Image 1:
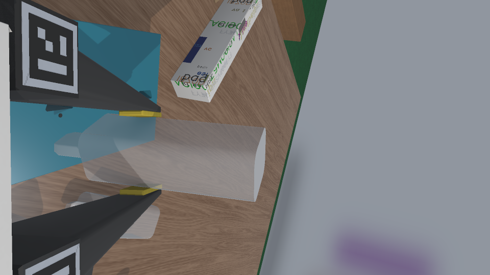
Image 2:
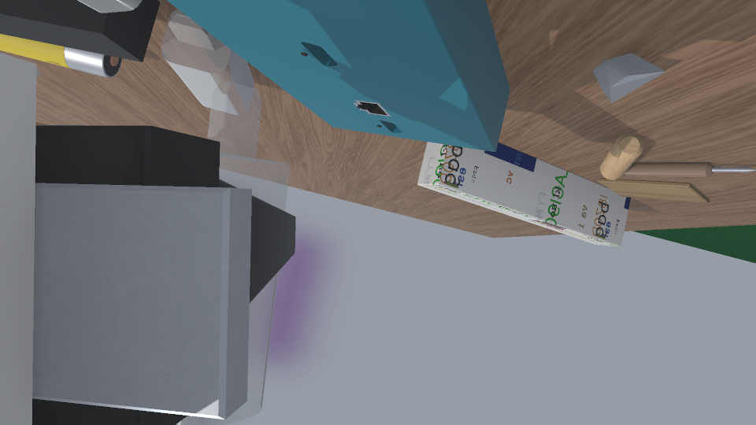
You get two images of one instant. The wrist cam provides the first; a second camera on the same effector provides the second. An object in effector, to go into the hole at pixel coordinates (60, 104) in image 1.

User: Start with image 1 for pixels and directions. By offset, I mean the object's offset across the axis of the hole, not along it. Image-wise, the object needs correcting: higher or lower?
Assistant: Higher
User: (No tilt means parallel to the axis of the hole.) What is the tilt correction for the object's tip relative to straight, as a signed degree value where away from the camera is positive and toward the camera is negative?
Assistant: +8°
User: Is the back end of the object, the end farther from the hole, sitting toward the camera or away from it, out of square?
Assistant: Away from it
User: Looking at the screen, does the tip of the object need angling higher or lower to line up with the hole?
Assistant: Higher
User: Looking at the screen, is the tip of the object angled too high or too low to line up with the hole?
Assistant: Too low
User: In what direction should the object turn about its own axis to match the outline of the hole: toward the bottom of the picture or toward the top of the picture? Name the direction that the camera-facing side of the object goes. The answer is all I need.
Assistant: up
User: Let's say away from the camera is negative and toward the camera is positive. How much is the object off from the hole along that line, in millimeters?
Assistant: +9 mm
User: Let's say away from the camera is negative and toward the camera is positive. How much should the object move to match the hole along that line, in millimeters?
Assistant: -9 mm
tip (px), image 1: (61, 141)
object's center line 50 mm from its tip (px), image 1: (166, 153)
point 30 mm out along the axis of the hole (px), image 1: (108, 114)
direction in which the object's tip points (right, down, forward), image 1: [-0.98, -0.10, 0.18]
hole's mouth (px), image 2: (321, 55)
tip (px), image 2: (241, 86)
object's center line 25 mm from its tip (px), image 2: (231, 177)
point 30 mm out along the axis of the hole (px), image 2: (295, 153)
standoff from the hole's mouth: 17 mm
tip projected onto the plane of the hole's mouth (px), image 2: (257, 28)
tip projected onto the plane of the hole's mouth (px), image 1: (34, 134)
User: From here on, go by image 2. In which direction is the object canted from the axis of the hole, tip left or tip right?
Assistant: left
